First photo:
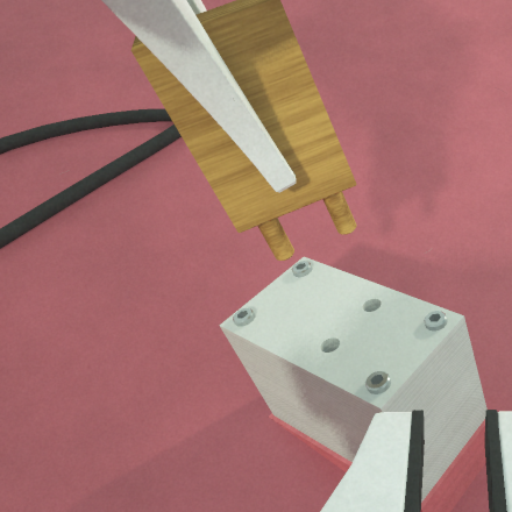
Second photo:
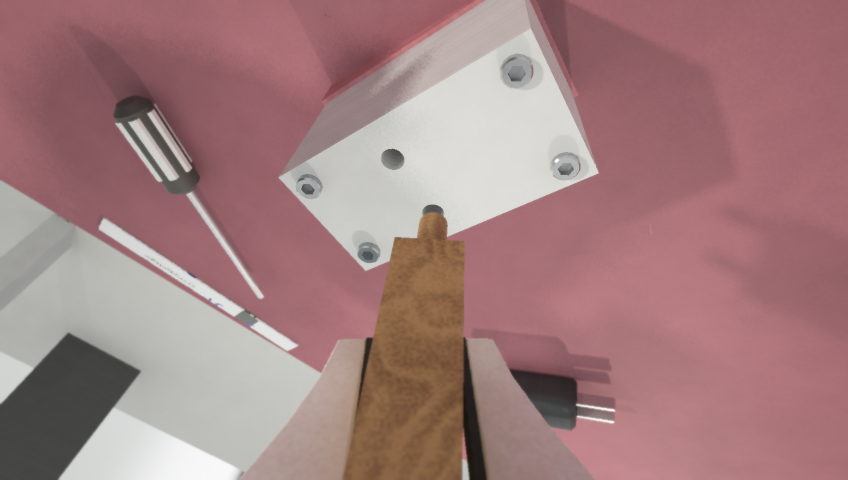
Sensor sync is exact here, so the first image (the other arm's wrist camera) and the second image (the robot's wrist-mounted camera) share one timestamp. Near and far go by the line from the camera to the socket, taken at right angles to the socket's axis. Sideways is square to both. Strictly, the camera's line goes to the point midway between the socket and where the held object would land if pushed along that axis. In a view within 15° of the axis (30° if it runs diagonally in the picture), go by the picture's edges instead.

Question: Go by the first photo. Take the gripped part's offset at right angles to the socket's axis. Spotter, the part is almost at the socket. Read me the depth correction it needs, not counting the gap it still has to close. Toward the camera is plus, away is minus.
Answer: +6.8 mm

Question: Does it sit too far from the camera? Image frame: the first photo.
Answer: Yes.

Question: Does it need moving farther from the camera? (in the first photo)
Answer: No.

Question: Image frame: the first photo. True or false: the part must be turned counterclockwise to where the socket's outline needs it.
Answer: True

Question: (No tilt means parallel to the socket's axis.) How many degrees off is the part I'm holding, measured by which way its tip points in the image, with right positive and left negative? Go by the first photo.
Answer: 3.4°

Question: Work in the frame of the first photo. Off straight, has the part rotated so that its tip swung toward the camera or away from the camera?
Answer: Toward the camera

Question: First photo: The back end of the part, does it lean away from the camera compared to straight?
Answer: Yes
